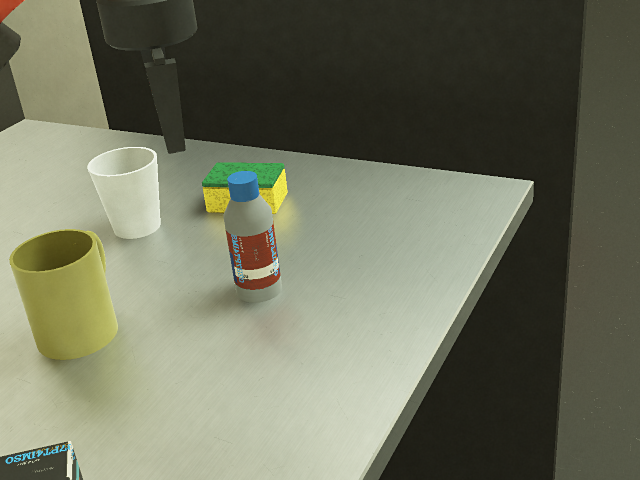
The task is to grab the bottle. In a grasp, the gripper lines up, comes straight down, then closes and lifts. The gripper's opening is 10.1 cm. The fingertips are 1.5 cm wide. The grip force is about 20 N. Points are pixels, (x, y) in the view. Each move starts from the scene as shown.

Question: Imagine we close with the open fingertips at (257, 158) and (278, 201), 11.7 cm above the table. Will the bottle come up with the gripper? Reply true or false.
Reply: false

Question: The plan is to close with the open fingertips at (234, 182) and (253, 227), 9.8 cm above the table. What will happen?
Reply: It's held firmly, and lifts cleanly.

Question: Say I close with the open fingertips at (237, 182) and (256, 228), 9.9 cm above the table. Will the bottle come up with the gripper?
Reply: Yes.
